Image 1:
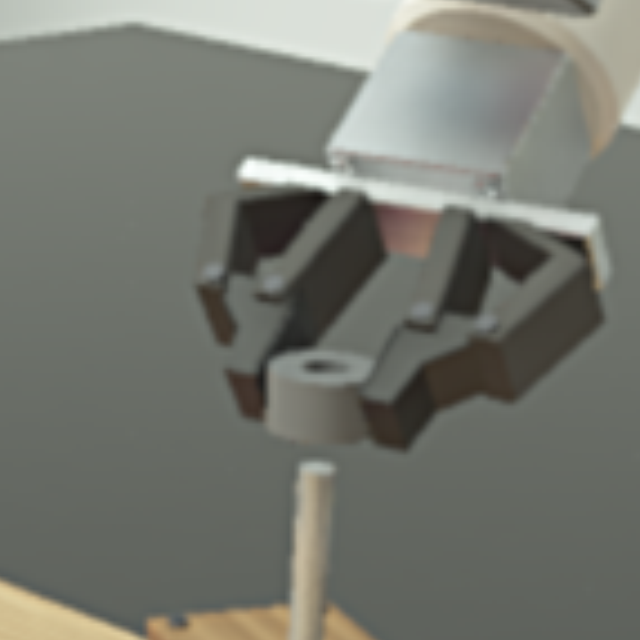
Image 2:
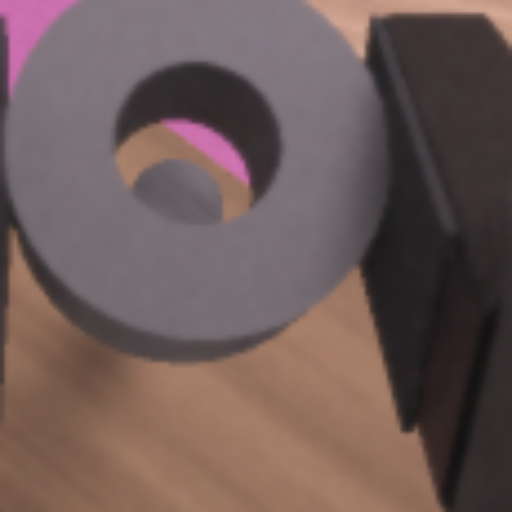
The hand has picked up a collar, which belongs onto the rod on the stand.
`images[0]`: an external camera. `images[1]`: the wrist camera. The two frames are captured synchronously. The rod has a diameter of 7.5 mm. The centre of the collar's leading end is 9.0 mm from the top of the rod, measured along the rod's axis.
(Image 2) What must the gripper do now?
It's lined up and straight, so push it straight on.

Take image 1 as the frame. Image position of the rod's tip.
(317, 468)

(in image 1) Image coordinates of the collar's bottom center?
(323, 428)

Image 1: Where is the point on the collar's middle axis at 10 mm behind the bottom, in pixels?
(325, 384)

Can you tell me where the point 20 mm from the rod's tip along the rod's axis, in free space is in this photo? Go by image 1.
(322, 380)

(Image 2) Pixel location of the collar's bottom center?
(178, 191)

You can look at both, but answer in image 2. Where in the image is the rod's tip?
(175, 205)

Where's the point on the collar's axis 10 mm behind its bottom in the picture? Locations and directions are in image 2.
(191, 156)

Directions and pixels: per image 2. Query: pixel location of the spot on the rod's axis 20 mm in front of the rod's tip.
(197, 144)

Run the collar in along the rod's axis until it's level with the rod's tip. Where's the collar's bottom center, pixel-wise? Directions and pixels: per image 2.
(169, 214)

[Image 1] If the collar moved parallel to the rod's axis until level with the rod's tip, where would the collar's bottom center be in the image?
(320, 467)
